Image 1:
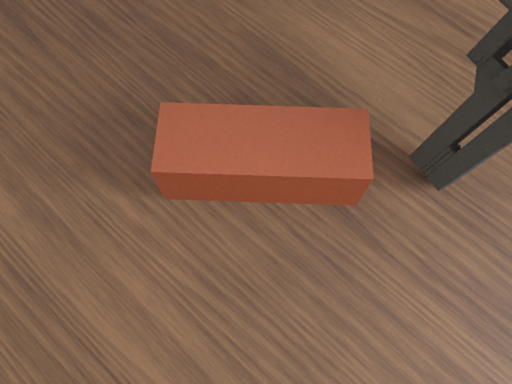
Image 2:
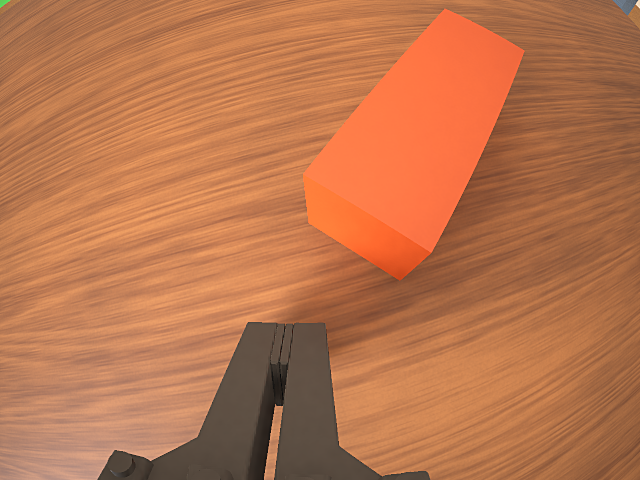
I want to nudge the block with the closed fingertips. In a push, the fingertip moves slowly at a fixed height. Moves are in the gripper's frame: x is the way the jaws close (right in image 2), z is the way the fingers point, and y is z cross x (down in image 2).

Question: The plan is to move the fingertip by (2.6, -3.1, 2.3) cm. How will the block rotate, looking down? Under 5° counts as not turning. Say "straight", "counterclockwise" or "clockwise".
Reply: straight
